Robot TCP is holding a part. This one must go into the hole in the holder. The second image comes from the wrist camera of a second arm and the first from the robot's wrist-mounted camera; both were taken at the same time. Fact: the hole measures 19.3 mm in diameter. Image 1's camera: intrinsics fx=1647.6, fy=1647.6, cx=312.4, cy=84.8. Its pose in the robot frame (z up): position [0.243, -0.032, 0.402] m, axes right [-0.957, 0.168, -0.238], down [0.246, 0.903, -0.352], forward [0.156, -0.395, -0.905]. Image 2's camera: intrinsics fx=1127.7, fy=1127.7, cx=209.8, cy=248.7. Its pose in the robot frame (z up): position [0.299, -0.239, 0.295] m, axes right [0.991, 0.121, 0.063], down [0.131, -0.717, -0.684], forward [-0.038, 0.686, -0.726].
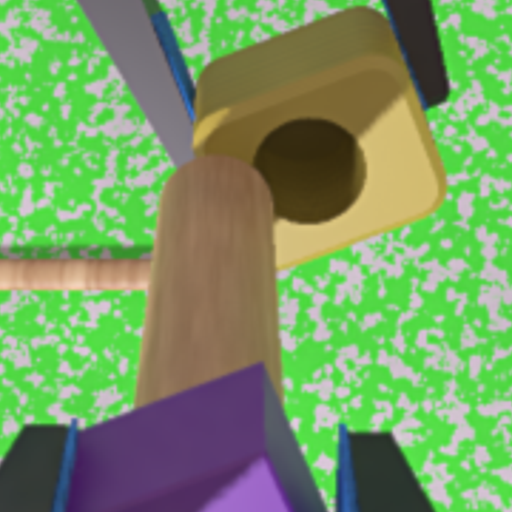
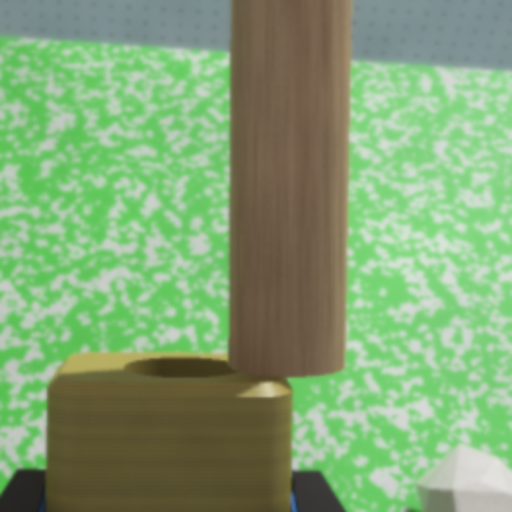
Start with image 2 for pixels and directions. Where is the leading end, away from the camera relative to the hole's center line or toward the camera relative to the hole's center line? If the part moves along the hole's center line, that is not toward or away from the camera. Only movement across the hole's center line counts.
Away
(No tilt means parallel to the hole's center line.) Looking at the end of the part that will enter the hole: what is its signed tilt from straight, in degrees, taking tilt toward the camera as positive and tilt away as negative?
-2°
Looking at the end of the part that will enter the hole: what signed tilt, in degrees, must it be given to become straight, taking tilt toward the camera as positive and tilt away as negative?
2°
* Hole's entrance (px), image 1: (309, 171)
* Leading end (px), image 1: (215, 208)
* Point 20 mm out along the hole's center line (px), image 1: (315, 219)
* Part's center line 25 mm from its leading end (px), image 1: (213, 267)
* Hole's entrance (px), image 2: (183, 367)
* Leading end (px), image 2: (286, 364)
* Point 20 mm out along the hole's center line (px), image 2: (184, 243)
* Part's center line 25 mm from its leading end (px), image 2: (288, 211)
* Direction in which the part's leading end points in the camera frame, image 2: [0.00, 0.99, 0.10]
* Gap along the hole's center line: 0.4 mm
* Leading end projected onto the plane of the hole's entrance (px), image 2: (286, 367)
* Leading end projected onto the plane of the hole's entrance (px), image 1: (215, 207)
